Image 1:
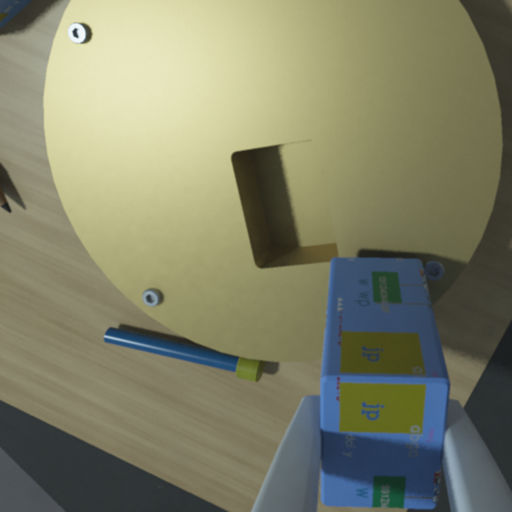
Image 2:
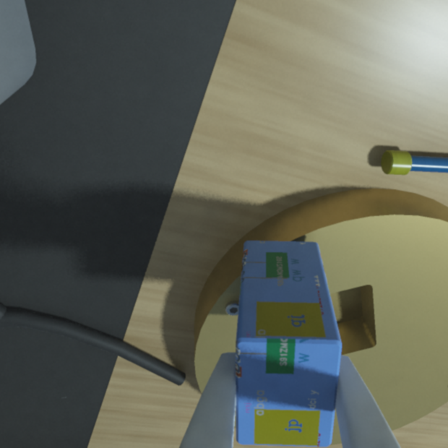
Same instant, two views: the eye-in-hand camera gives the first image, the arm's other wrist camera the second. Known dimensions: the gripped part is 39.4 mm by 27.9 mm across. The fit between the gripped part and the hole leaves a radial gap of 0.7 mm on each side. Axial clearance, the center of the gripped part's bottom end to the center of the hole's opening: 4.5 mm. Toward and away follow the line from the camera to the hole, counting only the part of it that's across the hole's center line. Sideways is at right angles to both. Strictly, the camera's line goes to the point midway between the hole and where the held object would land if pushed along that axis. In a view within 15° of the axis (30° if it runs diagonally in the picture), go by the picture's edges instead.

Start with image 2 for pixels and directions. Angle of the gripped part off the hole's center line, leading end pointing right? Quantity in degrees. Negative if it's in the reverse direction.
+6
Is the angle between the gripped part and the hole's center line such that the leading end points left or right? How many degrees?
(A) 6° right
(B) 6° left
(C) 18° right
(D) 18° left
A
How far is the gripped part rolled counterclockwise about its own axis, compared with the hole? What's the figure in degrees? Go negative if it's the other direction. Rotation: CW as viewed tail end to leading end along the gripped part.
-12
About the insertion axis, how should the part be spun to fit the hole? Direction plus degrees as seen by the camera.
CCW 12°
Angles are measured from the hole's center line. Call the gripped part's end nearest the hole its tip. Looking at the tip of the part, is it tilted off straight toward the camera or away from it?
Away
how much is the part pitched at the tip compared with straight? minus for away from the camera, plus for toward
-10°
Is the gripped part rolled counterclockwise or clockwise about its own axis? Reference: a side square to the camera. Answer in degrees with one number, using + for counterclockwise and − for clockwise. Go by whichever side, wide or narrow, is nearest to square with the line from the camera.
-5
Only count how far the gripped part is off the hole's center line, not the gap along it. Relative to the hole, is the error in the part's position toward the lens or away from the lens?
Toward the lens
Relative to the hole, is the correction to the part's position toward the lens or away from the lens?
Away from the lens
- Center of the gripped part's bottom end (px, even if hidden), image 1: [374, 310]
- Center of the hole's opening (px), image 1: [284, 206]
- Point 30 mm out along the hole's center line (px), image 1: [252, 239]
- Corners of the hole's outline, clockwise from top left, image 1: [229, 152], [316, 138], [339, 260], [256, 269]
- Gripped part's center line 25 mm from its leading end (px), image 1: [377, 365]
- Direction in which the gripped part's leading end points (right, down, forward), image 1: [0.02, -0.35, 0.94]
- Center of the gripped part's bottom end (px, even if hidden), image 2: [279, 284]
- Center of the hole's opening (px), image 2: [342, 324]
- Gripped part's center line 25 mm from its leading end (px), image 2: [282, 329]
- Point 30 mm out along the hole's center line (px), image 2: [367, 386]
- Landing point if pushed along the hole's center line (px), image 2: [277, 276]
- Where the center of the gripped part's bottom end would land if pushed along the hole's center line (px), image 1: [375, 304]
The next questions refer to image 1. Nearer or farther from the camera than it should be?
farther
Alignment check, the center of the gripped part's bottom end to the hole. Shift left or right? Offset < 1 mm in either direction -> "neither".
Left
